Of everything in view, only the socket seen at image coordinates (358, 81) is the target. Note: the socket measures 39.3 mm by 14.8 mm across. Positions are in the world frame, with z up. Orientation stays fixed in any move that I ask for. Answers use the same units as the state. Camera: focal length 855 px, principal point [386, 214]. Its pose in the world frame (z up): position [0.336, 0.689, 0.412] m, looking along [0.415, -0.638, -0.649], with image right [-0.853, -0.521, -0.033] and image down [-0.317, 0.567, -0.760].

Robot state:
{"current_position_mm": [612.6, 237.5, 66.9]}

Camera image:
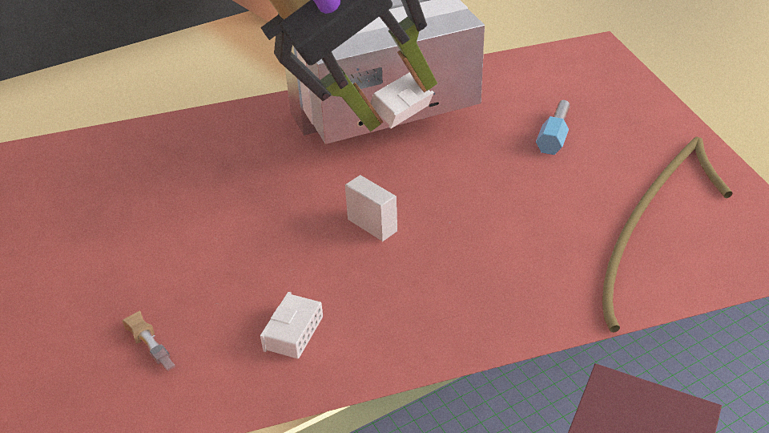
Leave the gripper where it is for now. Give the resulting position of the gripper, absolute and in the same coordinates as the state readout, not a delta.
[612.6, 237.5, 66.9]
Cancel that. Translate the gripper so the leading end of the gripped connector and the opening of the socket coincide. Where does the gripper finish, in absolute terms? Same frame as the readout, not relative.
[642.1, 234.9, 63.3]
